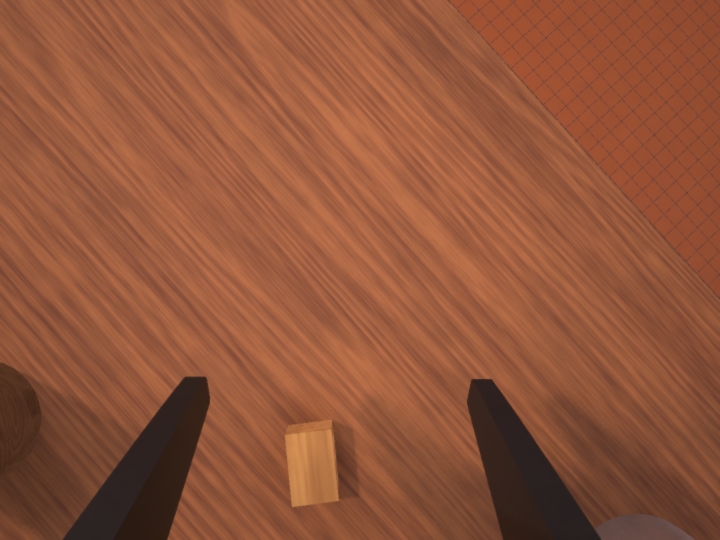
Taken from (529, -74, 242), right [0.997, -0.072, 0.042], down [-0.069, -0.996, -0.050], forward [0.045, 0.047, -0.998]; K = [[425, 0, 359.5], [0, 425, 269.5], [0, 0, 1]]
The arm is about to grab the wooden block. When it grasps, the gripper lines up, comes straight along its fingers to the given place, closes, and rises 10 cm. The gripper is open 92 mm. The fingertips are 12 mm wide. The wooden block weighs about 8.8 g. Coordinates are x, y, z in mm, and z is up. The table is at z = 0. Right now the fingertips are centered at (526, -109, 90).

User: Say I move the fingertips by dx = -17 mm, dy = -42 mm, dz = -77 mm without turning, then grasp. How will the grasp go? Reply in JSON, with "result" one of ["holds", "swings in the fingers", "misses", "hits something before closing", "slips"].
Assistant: {"result": "holds"}

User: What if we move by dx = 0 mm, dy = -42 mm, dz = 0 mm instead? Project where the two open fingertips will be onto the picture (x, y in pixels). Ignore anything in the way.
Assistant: (215, 510) and (478, 508)

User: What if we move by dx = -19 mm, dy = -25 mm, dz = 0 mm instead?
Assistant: (157, 467) and (422, 466)
